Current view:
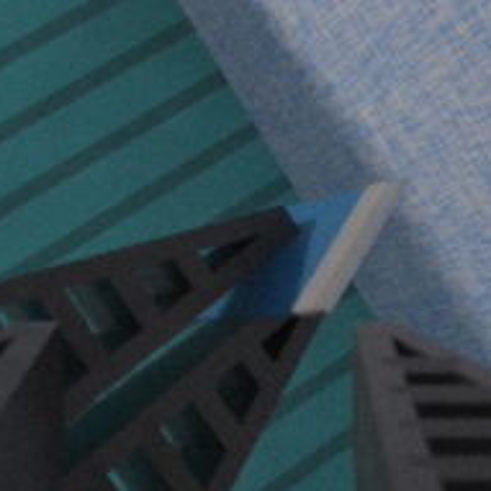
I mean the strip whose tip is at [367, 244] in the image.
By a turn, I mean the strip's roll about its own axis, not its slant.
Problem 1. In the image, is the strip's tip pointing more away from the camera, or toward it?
toward
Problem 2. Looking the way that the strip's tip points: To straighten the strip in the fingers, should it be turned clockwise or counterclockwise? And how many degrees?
counterclockwise, 20°
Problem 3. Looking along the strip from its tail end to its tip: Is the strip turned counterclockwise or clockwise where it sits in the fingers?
clockwise
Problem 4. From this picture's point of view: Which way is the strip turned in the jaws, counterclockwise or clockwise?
counterclockwise
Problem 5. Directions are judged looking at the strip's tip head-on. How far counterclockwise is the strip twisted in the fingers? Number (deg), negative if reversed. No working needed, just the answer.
20
